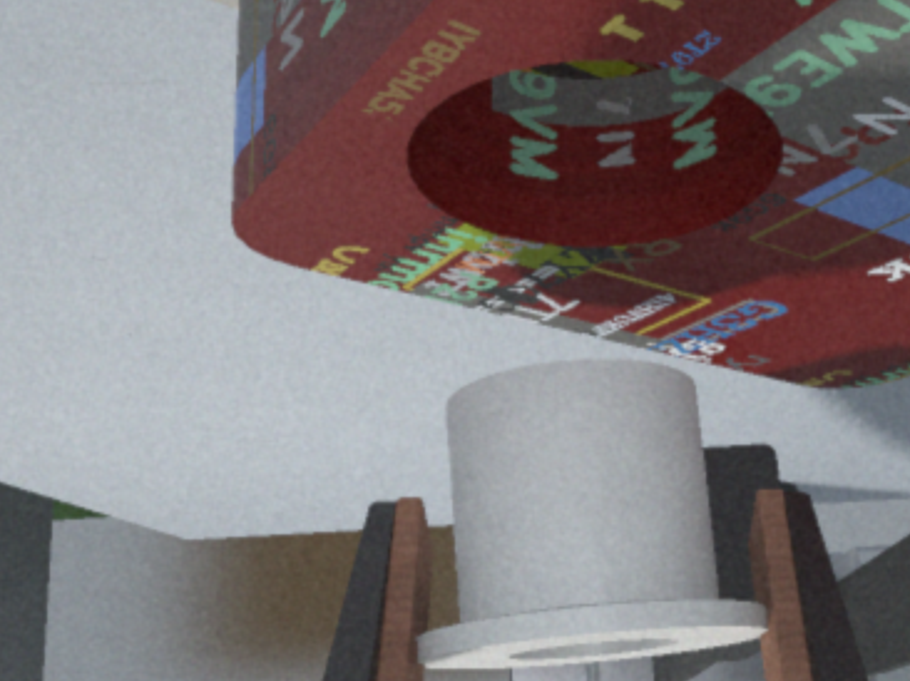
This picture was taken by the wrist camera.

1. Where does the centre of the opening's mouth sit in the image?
(595,168)
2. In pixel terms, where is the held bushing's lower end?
(571,400)
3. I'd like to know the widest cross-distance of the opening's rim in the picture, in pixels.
375 px
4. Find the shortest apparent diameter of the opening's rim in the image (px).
186 px
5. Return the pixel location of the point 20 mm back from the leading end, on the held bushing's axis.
(591,624)
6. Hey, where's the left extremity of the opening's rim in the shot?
(408,171)
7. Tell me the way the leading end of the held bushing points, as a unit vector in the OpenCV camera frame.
[-0.09, -0.98, 0.17]
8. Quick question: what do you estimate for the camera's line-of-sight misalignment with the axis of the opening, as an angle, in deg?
62 degrees
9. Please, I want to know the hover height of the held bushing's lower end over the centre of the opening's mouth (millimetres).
10.7 mm
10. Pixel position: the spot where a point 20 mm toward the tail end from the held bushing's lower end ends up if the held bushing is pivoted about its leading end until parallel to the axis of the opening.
(576,625)
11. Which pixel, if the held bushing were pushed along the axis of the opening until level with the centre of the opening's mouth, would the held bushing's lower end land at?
(569,286)
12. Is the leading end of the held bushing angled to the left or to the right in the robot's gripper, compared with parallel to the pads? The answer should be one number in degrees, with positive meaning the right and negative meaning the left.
-4
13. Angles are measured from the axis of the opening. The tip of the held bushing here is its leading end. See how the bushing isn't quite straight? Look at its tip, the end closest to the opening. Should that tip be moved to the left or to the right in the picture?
Right
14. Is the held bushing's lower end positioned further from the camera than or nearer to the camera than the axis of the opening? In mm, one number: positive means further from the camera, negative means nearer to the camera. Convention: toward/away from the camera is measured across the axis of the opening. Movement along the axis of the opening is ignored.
21.8
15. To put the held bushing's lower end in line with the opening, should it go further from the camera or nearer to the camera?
Nearer
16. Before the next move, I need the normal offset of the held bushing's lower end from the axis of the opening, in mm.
21.9 mm
